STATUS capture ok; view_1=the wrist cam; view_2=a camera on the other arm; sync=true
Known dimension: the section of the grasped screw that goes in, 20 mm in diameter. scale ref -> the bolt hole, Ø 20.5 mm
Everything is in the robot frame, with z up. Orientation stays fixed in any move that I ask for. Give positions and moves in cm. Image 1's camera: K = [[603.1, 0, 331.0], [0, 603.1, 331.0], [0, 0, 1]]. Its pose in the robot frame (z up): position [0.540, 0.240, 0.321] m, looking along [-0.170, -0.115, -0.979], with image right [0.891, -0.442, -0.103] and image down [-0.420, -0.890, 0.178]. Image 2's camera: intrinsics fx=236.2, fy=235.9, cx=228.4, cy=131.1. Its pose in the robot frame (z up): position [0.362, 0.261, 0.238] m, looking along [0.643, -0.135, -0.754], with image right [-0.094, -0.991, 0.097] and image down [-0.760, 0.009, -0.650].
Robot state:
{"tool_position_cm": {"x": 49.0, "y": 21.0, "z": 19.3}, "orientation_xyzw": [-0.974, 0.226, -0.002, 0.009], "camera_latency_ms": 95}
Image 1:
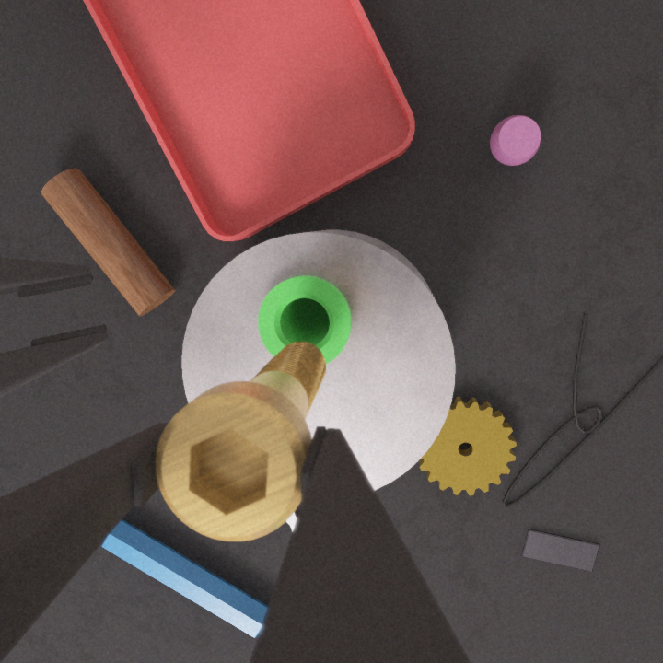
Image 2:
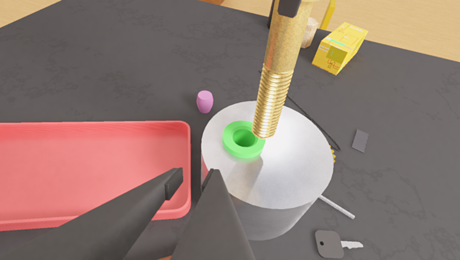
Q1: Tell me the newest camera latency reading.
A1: 95 ms
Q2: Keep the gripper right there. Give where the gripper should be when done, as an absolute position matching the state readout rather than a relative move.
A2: {"x": 49.0, "y": 21.0, "z": 19.3}
